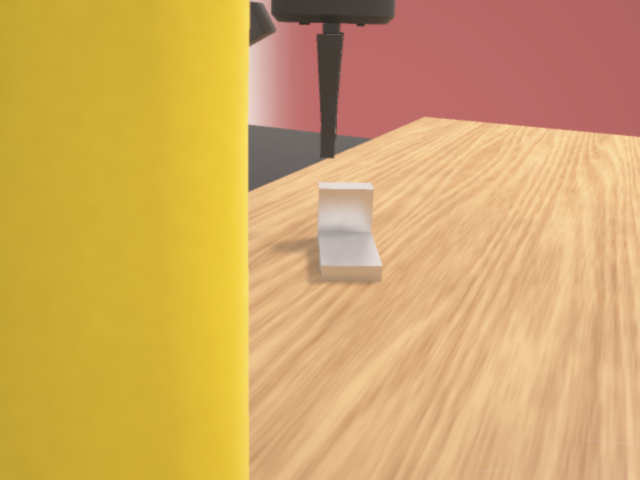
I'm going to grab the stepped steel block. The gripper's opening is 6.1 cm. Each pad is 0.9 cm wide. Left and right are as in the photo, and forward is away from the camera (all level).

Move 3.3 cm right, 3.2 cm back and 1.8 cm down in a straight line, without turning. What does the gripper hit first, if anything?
Nothing
